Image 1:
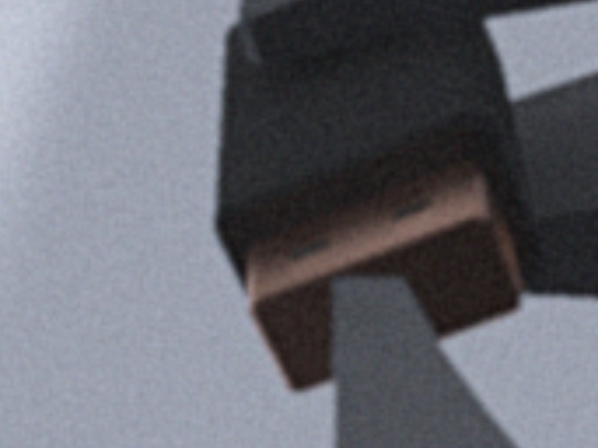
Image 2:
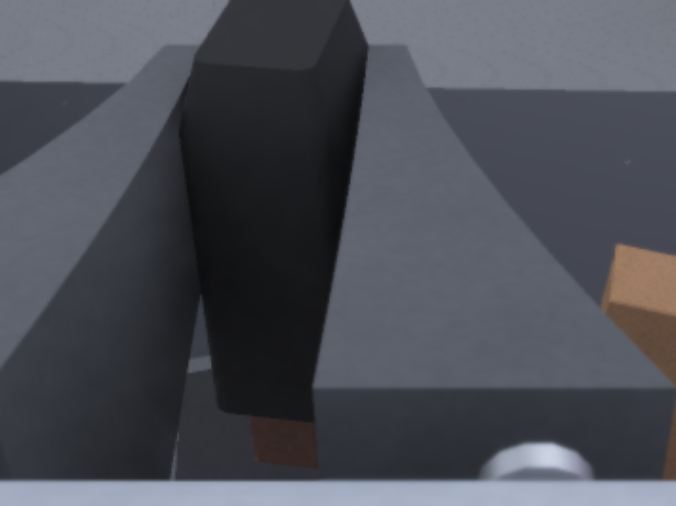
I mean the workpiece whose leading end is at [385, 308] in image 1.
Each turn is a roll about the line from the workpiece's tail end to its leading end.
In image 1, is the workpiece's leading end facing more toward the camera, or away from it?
toward
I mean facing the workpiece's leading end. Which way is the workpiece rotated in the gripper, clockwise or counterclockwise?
counterclockwise
